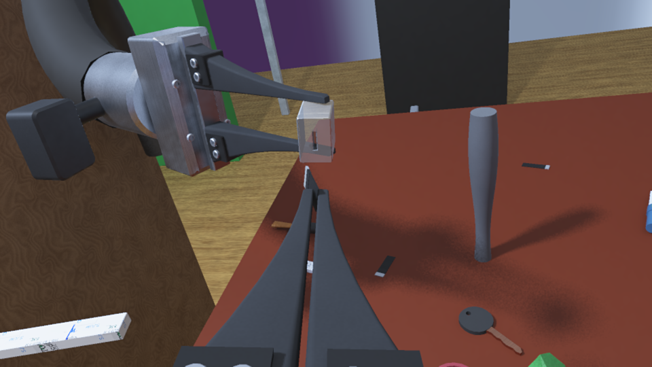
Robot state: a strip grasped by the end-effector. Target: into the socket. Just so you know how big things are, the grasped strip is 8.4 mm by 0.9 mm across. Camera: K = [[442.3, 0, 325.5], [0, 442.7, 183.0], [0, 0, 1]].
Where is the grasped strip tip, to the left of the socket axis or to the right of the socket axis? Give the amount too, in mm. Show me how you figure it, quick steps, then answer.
Leading end at (305, 175), socket at (314, 141)
Gap along the axis ≈ 26.4 mm
Pushed straight in, it lands at (312, 148)
Its miss has a component of 0.5 px to the left
Scale that way ≈ 2.17 px/mm
Offset = 0.5 / 2.17 = 0.2 mm
Answer: Left, 0.2 mm
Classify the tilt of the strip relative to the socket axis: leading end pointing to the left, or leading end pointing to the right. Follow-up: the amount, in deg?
Left, 12°
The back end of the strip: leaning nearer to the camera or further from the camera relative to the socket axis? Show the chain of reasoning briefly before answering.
Leading end at (305, 175)
20 mm back along its center line: (313, 191)
If it were straight, that would be at (299, 201)
The difference has a component of 11.4 px nearer to the camera
At about 2.28 px/mm, that's 11.4 / 2.28 = 5.0 mm
Its back end leans asin(5.0 / 20) = 14° that way, so its leading end points further from the camera
Answer: Nearer
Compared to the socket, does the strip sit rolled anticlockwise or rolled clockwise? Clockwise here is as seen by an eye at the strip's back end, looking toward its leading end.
Clockwise
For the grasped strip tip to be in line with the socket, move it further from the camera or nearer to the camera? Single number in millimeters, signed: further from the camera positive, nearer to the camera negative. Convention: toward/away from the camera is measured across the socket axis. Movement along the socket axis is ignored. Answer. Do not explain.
-3.7
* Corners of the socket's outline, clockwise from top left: (312, 131), (315, 131), (317, 150), (313, 150)
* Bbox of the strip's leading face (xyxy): [303, 165, 307, 185]
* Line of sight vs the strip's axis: 19°
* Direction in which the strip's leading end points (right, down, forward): [-0.18, -0.31, 0.93]
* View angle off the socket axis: 25°
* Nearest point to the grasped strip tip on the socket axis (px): (308, 168)
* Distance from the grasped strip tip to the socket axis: 3.7 mm
